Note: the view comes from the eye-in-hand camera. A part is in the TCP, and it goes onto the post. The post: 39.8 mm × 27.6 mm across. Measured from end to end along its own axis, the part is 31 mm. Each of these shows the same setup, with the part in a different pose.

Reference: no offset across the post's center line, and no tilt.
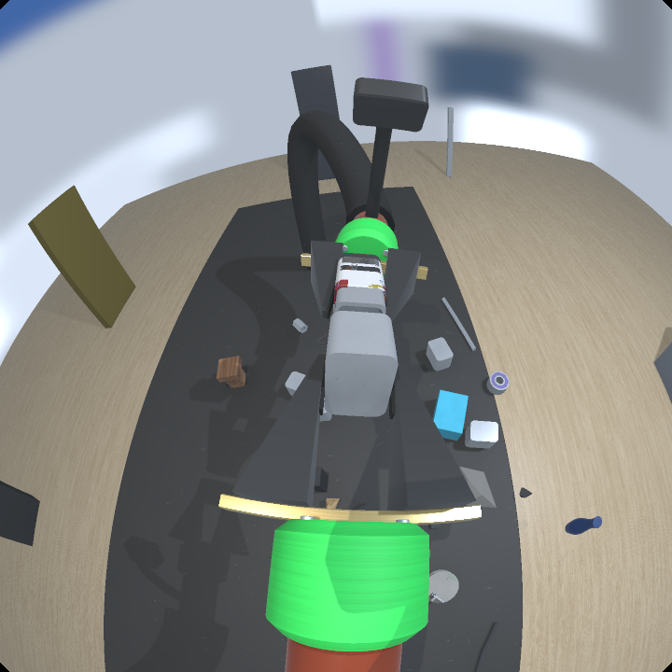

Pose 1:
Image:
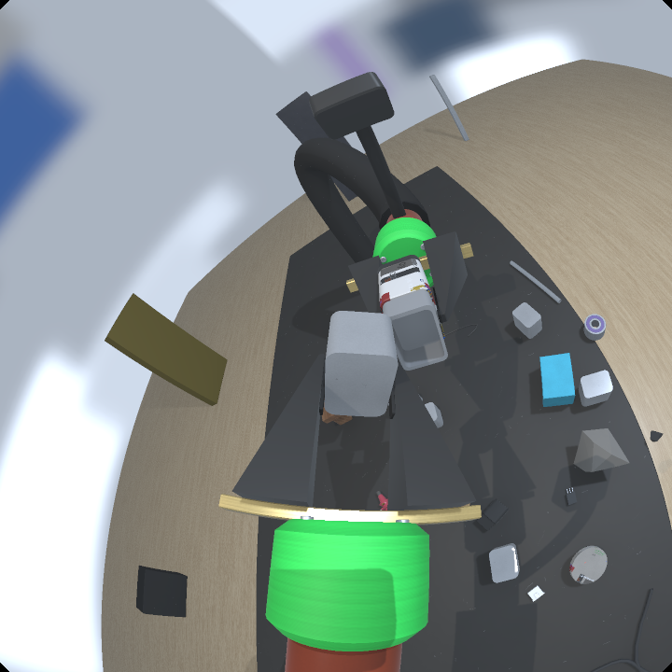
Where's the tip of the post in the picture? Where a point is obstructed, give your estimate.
(417, 340)

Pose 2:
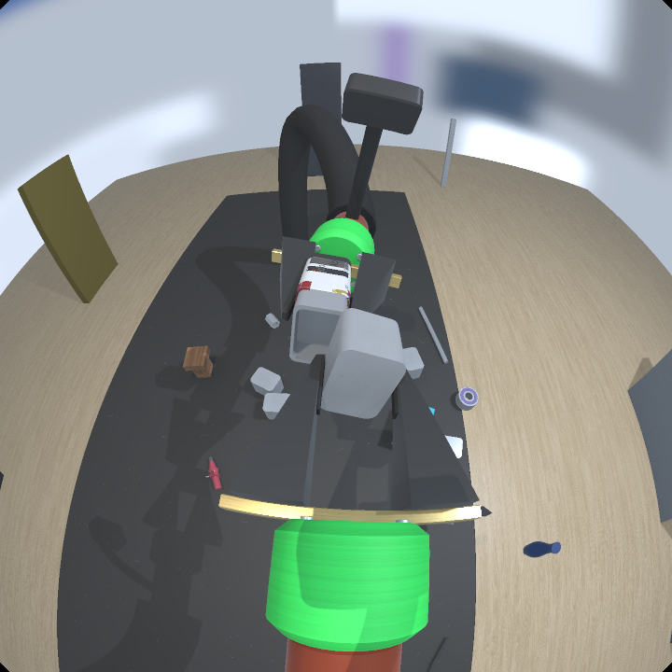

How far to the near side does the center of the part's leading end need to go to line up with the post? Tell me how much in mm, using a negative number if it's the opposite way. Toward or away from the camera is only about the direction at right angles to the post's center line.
1

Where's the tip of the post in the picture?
(316, 338)

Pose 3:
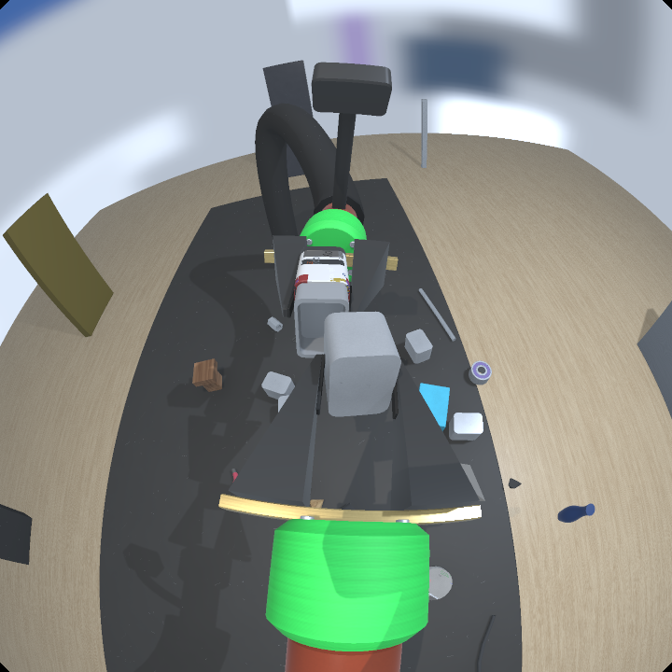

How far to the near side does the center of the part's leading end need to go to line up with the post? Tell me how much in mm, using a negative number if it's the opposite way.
8

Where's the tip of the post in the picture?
(321, 330)

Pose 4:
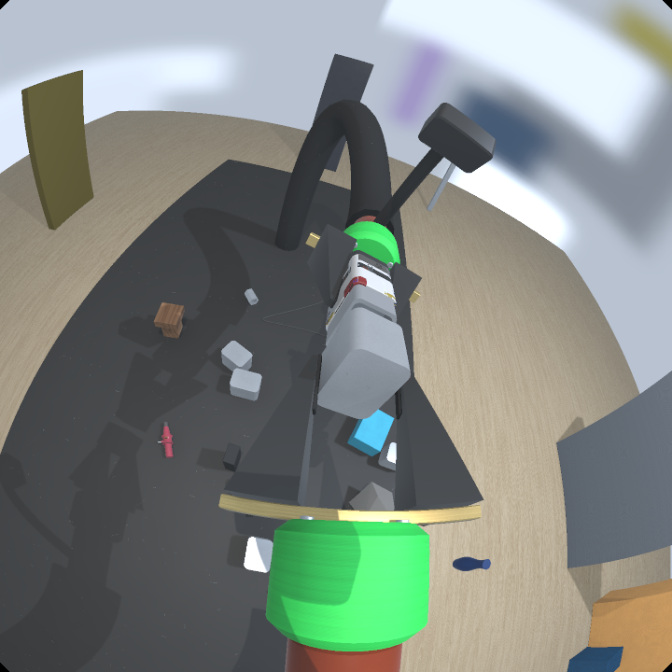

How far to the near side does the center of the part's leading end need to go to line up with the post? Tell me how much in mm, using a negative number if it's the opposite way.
0

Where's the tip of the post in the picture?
(360, 332)

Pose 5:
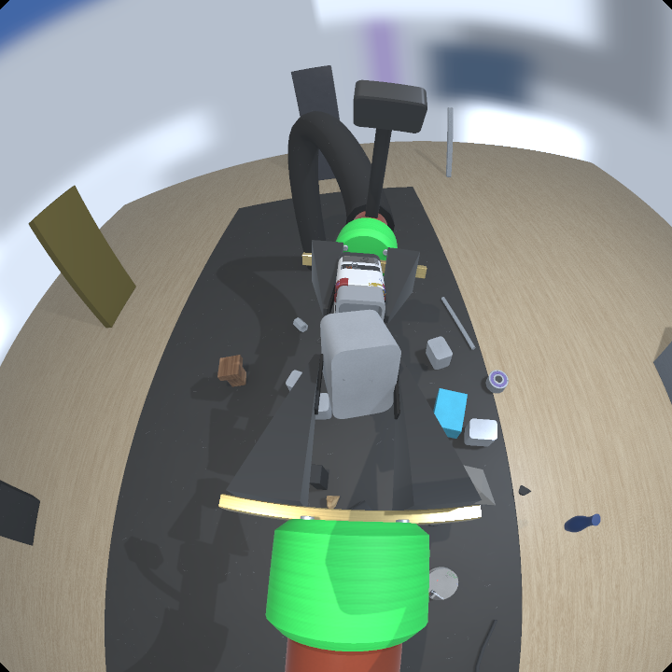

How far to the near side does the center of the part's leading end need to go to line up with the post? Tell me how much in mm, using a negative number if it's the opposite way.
-1

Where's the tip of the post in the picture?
(358, 329)

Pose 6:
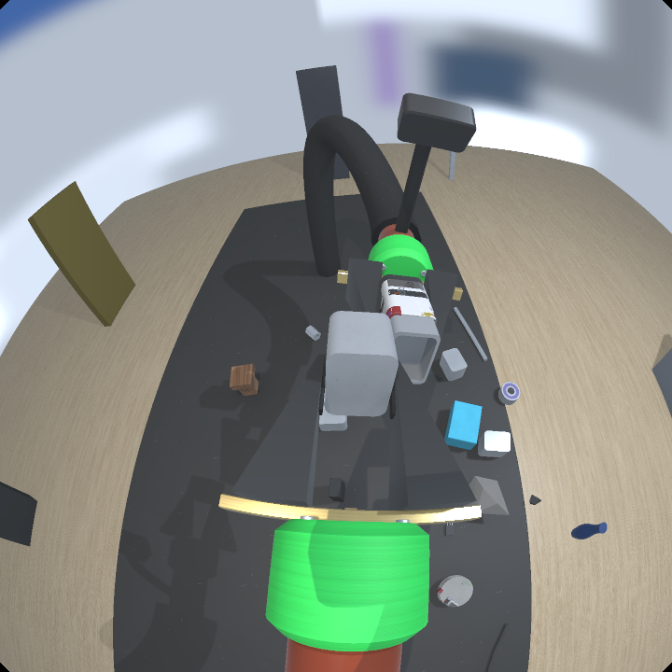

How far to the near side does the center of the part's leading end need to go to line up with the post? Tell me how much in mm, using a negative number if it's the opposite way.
-17

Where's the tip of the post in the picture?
(410, 360)

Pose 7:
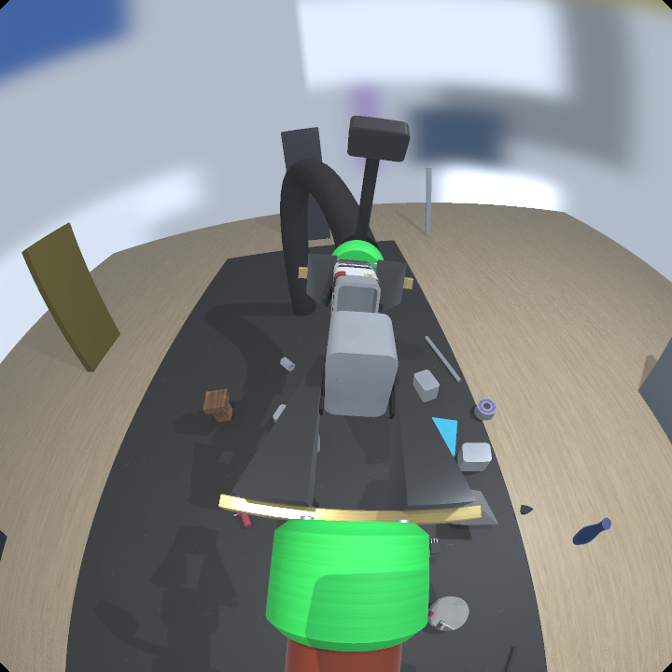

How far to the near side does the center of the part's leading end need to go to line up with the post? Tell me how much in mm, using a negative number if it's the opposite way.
6

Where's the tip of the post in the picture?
(355, 313)
